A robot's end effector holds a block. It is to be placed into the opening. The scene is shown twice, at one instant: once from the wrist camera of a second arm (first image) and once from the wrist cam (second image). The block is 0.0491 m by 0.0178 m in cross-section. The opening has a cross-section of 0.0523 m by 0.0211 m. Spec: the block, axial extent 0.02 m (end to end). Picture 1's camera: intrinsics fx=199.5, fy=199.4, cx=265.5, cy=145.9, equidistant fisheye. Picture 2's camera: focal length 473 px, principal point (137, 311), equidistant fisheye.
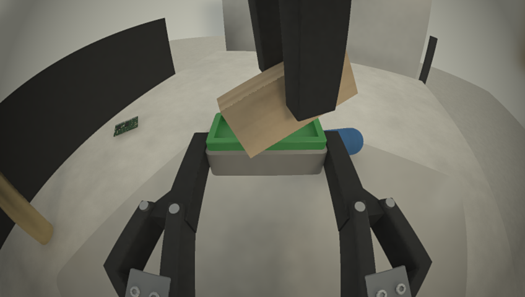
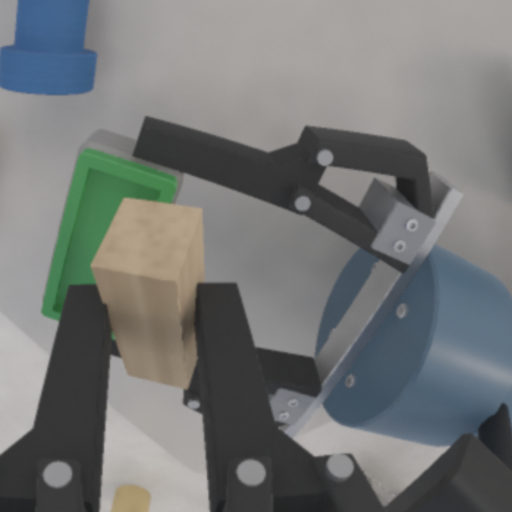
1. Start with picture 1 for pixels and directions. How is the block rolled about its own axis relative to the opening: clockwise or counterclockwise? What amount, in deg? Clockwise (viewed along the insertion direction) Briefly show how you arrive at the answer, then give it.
Across its leading end, its midline runs from (245, 147) to (344, 88)
Matched to the opening, that would run from (244, 136) to (354, 94)
So it's rolled about 20° counterclockwise
Final answer: Counterclockwise, 20 deg
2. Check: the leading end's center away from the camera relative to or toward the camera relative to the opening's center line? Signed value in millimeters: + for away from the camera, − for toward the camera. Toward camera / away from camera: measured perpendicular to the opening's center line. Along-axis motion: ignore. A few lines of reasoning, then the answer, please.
Picture 1: leading end at (298, 115), opening at (266, 124)
Picture 2: leading end at (171, 272), opening at (101, 256)
Let g be the gap along the axis, d the offset away from picture 1's camera, and s the offset to the right in picture 1
s ≈ 14.6 mm
In picture 1 it looks 3.7 mm out along the axis: 0.82 g + 0.57 d - 0.05 s = 3.7
In picture 2 it looks 18.1 mm across the axis (right is positive): -1.0 d - 0.01 s = 18.1
Solving: g = 18.1 mm, d = -18.2 mm
Final answer: -18.2
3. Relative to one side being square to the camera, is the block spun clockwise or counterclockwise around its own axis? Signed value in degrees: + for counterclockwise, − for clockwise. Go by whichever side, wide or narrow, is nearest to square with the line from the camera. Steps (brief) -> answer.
Across its leading end, its midline runs from (245, 147) to (344, 88)
Square to the camera, that would run from (244, 138) to (352, 93)
So it's rolled about 16° counterclockwise
Final answer: 16
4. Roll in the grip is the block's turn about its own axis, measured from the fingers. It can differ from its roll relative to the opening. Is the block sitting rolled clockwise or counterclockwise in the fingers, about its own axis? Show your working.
Across its leading end, its midline runs from (245, 147) to (344, 88)
Square in the fingers, that would run from (244, 144) to (348, 89)
So it's rolled about 6° counterclockwise
Final answer: Counterclockwise
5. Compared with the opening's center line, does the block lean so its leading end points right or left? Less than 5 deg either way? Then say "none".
Right
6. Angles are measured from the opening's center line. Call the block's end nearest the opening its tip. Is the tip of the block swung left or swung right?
It's swung right.
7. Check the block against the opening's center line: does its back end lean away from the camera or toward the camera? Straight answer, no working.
Away
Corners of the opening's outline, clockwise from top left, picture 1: (220, 115), (311, 114), (318, 136), (213, 138)
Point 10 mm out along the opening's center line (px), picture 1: (265, 108)
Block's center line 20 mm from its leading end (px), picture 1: (278, 71)
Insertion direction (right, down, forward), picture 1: [0.01, 0.75, 0.66]
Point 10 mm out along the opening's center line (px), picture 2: (94, 273)
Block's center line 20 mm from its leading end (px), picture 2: (147, 337)
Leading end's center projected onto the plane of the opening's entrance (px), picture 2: (175, 240)
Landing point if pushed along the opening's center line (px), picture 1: (294, 148)
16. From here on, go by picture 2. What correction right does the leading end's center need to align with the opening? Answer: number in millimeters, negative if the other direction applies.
-20.0
